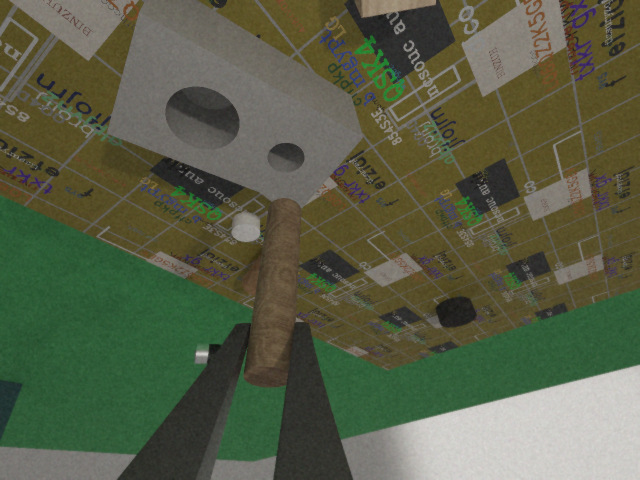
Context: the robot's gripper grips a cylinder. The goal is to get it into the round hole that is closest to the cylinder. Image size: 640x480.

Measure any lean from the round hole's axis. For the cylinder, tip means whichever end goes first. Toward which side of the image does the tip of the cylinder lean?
Right
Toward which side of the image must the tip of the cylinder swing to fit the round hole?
Left
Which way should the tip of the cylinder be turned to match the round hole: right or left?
Left
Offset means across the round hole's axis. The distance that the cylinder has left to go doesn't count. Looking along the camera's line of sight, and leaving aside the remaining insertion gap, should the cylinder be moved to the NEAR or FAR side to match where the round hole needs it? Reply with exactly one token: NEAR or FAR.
NEAR
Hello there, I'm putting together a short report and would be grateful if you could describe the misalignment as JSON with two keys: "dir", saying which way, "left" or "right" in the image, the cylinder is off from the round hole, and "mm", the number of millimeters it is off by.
{"dir": "left", "mm": 3}
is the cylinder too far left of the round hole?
yes
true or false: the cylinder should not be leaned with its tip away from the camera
true
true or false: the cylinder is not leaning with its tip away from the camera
false
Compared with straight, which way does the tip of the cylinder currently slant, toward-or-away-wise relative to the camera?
Away from the camera
